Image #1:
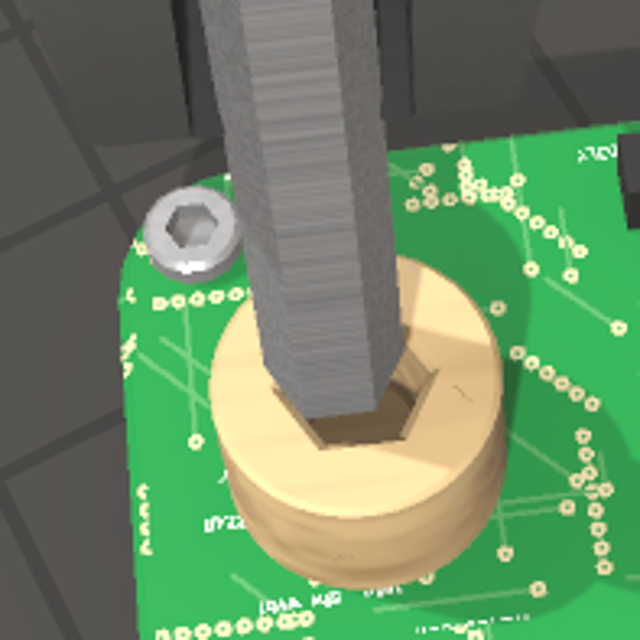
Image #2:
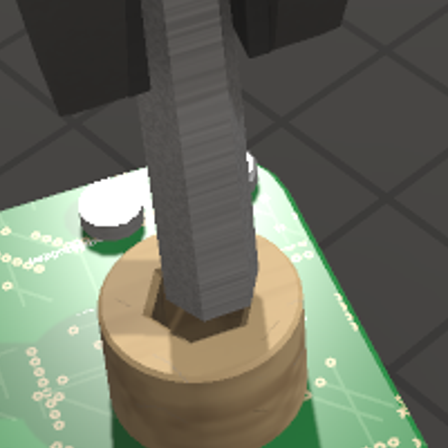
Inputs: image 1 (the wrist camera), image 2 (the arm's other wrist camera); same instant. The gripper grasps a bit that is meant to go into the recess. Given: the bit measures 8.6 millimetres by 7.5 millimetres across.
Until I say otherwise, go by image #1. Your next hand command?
Move the bit 1 mm to the right and 1 mm nearer to the camera. Then push it straight in.
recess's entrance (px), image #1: (355, 377)
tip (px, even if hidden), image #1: (334, 362)
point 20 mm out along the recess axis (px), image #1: (332, 214)
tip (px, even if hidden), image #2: (213, 287)
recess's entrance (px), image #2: (199, 297)
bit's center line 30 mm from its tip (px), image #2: (181, 27)
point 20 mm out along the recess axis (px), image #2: (182, 134)
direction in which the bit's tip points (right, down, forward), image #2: [0.07, 0.78, 0.62]
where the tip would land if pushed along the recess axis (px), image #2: (214, 297)
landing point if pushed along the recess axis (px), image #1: (336, 372)
